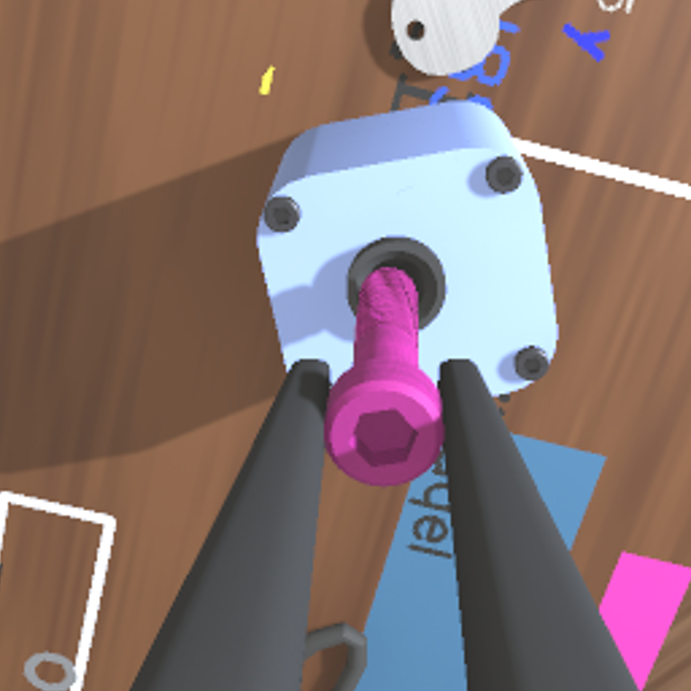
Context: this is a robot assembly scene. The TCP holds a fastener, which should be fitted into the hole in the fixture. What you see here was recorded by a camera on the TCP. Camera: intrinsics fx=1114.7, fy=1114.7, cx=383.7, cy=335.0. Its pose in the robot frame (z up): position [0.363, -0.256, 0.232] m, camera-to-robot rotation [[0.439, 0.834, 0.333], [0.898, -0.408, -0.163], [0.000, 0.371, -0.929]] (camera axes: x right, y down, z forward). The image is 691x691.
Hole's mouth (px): (396, 290)
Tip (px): (387, 293)
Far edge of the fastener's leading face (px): (388, 319)
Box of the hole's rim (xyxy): [366, 261, 425, 317]
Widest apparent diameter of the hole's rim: 59 px
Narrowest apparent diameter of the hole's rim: 56 px
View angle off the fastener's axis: 21°
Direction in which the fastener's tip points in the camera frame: [0.01, -0.39, 0.92]
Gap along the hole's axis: 4 mm
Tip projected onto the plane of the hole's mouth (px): (387, 286)
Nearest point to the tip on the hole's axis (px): (396, 297)

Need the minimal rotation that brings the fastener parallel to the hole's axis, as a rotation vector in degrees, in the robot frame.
[-1, -1, 0]

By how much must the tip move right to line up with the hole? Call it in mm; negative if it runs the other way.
1

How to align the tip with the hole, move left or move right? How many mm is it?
1 mm right

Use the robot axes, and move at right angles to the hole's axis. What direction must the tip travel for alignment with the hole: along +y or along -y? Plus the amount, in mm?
1 mm +y

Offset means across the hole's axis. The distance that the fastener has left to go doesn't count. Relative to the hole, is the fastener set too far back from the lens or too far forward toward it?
Too far forward toward the lens, 1 mm.

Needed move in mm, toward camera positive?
-1 mm

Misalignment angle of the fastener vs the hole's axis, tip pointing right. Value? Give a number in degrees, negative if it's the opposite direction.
1

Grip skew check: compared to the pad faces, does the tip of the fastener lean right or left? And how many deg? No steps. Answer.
1° right

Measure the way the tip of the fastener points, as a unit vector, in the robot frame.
[-0.01, 0.02, -1.00]

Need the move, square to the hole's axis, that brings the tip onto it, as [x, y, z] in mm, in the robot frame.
[1.3, 1.0, 0.0]
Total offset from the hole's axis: 2 mm
